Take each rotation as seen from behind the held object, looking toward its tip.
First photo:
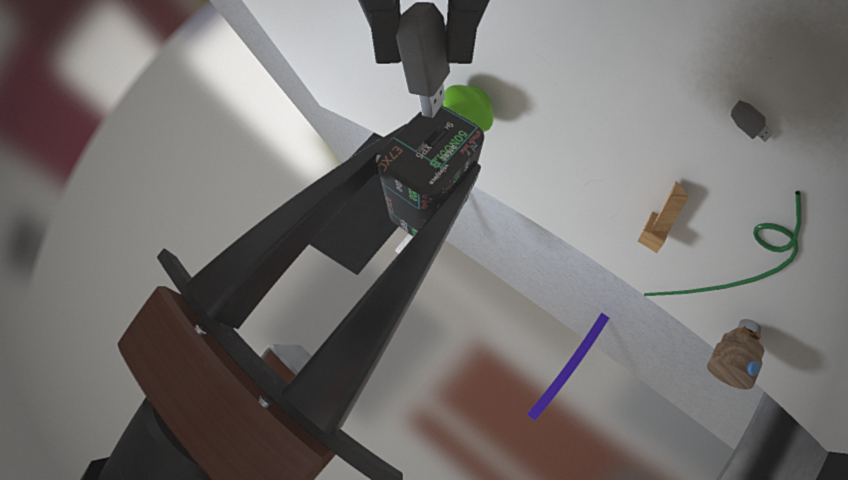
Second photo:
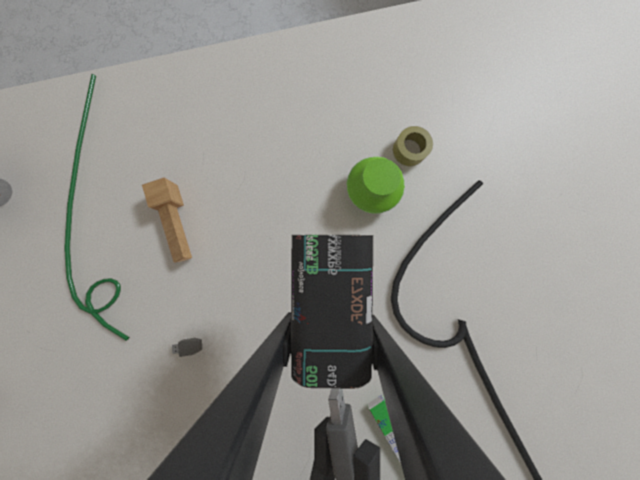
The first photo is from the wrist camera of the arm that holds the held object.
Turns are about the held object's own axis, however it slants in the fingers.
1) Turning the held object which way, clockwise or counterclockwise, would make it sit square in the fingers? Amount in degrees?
25° counterclockwise
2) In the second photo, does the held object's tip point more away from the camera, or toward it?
Toward
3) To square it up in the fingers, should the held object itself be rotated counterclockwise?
Yes
